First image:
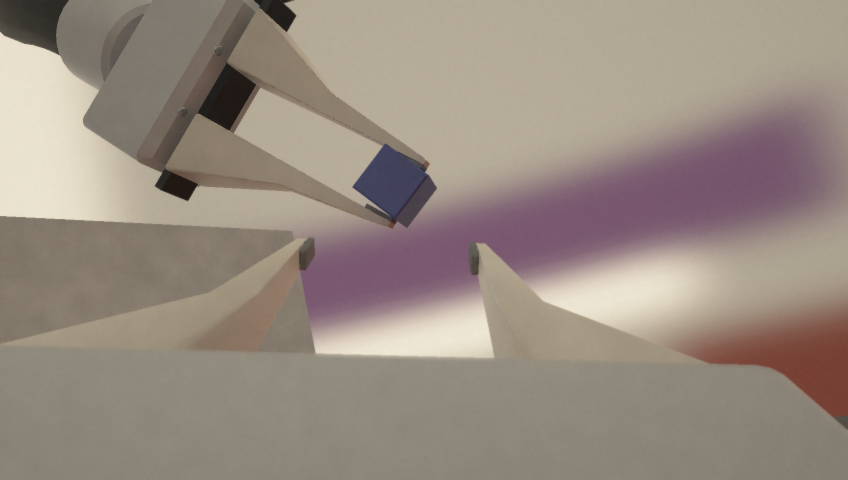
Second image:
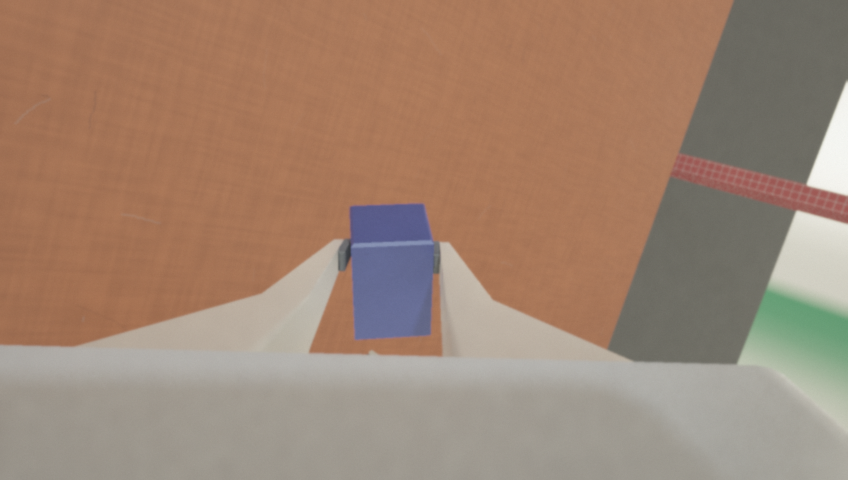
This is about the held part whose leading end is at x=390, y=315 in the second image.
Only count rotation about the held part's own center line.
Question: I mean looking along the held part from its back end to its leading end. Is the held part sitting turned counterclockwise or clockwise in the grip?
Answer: counterclockwise

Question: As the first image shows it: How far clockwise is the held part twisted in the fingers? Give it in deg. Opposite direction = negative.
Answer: +7

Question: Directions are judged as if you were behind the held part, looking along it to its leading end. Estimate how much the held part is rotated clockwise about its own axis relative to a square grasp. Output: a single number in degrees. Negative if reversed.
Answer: -7

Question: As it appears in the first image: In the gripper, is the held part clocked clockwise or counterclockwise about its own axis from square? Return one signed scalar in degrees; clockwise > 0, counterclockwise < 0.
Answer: +7

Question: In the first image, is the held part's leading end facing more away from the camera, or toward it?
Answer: toward
